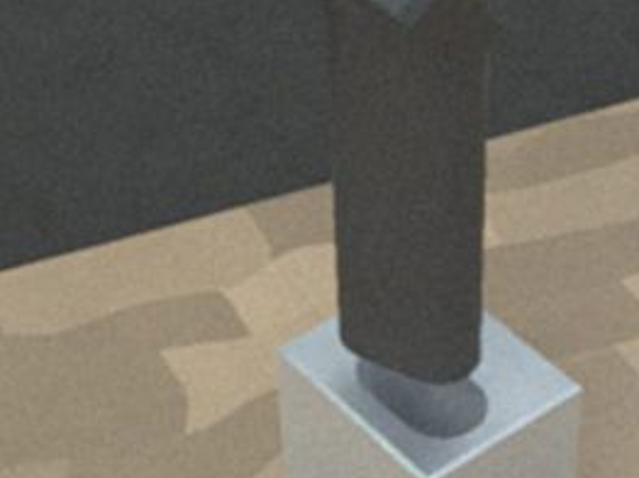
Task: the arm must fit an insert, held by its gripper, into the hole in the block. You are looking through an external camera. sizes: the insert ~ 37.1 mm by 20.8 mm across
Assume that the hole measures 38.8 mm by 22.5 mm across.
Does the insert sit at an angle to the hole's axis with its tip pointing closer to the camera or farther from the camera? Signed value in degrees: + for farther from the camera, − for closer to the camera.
0
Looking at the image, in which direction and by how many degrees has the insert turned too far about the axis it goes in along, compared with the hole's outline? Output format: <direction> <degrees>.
counterclockwise 21
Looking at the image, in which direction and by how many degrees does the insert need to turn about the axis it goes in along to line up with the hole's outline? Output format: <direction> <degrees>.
clockwise 21
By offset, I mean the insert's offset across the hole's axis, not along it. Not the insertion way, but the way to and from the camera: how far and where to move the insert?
3.2 mm closer to the camera
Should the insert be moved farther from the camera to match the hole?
No
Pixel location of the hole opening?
[421, 386]
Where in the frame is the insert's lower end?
[409, 343]
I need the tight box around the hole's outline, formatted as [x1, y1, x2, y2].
[355, 337, 488, 438]
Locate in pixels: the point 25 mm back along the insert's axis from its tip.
[408, 266]
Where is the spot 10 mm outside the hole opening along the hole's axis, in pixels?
[421, 357]
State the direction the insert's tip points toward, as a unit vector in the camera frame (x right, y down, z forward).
[0.01, 0.78, 0.63]
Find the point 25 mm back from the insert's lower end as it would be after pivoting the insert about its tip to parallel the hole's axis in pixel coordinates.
[408, 266]
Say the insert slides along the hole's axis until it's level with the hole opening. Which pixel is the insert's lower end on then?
[409, 377]
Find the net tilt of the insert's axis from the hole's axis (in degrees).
0
